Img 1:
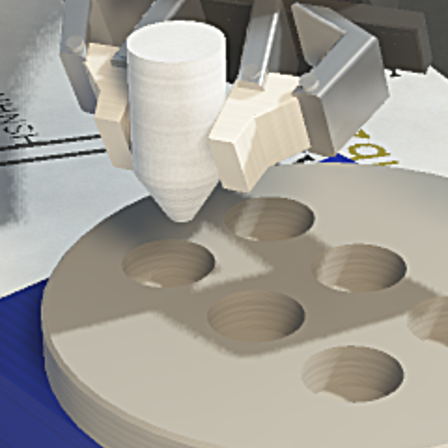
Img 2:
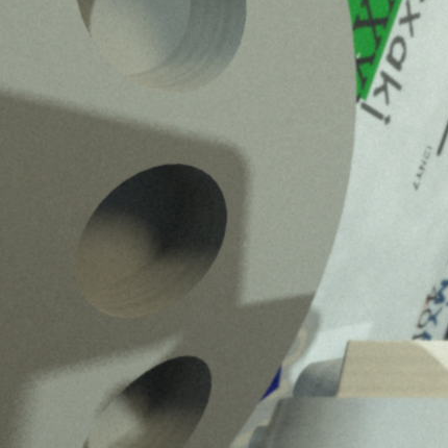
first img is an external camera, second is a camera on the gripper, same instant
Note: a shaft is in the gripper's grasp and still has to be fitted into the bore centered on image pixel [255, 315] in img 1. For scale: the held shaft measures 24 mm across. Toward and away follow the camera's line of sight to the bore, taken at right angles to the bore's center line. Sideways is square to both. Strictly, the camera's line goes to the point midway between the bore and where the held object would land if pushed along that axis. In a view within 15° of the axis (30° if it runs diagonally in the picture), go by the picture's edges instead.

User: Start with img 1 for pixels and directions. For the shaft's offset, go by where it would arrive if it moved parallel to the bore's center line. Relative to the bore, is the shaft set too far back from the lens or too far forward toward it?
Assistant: Too far back from the lens, 9.8 mm.
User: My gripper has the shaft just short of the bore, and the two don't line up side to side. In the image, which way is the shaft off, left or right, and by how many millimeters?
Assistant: Left, 18.4 mm
